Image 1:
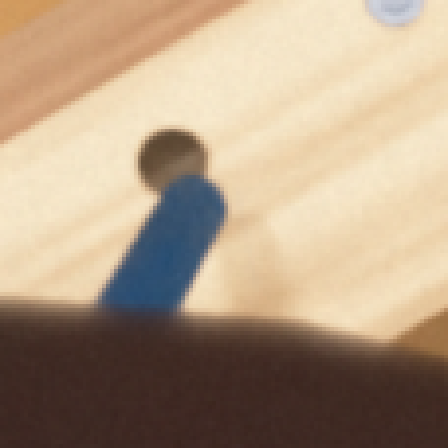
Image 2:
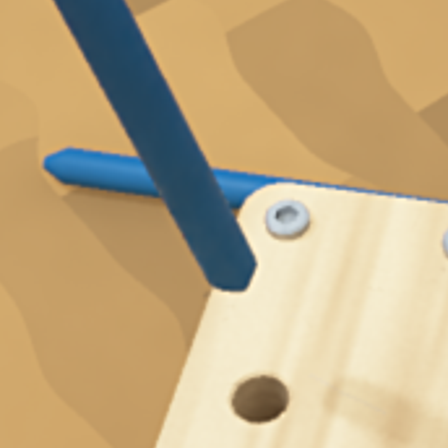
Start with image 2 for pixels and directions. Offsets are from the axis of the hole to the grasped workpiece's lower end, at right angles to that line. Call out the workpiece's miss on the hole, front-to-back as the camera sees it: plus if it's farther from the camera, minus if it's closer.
+2 mm
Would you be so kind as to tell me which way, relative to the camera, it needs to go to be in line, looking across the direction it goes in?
Toward the camera
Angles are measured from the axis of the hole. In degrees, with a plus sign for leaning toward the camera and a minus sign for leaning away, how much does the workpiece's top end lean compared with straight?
+3°
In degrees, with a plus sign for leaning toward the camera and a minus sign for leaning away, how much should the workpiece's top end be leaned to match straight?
-3°
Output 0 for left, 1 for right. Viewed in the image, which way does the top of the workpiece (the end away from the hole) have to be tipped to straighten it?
1
